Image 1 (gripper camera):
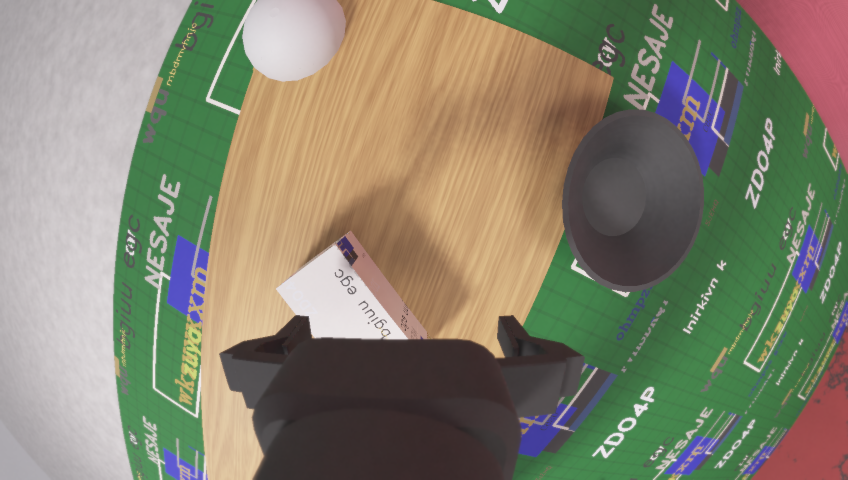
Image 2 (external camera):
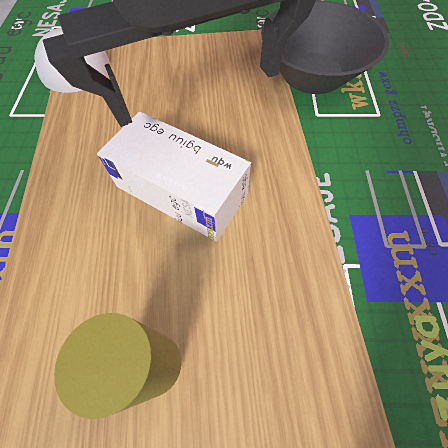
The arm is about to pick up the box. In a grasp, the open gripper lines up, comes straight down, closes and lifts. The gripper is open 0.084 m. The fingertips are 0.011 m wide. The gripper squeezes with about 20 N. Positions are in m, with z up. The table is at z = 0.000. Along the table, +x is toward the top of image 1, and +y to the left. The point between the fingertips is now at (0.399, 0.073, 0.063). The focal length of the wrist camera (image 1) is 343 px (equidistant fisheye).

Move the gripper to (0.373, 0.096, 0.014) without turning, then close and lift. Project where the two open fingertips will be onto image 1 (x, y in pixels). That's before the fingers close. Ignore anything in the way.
(303, 328) and (439, 331)

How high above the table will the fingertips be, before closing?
0.014 m

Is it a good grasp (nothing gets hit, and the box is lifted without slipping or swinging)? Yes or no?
Yes

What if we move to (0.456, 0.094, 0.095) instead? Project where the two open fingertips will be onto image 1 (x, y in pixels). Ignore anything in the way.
(213, 211) and (460, 205)

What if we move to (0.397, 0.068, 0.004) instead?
(347, 287) and (485, 287)

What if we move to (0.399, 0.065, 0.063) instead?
(326, 327) and (514, 326)

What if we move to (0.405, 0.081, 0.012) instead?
(322, 279) and (466, 279)
